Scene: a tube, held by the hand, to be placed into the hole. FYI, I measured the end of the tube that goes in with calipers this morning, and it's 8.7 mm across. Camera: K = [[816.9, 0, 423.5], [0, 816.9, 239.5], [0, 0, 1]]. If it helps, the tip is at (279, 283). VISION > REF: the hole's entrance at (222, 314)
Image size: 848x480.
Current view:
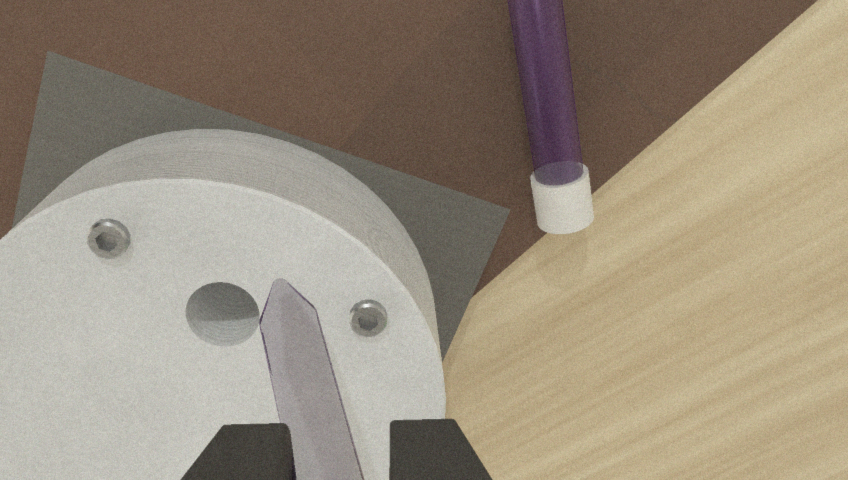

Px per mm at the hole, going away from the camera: 5.4
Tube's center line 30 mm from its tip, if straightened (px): (251, 392)
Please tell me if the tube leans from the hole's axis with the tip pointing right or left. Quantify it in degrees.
Left, 20 degrees
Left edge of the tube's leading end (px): (272, 282)
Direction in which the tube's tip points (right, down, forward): [-0.29, -0.65, 0.70]
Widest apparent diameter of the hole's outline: 75 px
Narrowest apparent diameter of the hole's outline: 64 px
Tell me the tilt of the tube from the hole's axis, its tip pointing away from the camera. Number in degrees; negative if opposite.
-13
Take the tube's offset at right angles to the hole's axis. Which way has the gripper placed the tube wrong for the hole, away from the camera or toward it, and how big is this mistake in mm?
Toward the camera, 9.9 mm.
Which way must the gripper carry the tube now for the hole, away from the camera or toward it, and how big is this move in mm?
Away from the camera, 9.9 mm.
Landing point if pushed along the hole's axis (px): (281, 274)
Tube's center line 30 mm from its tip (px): (318, 442)
